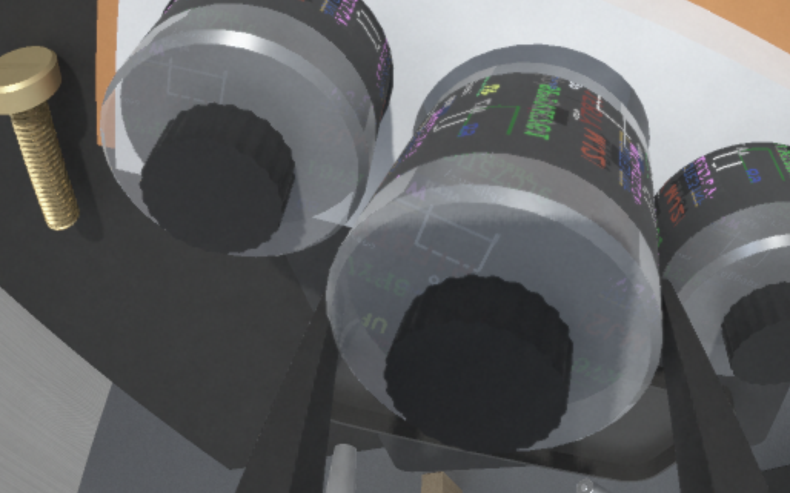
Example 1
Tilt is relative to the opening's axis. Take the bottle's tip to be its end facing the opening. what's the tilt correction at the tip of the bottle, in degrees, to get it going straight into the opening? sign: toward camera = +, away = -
+13°
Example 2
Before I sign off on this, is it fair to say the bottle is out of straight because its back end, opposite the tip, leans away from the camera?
No
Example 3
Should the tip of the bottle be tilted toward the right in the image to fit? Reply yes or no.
no
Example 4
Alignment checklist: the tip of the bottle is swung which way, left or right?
right
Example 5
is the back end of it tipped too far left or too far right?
left
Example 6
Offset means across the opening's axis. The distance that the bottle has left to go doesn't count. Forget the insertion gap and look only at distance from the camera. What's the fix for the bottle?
Move it toward the camera.
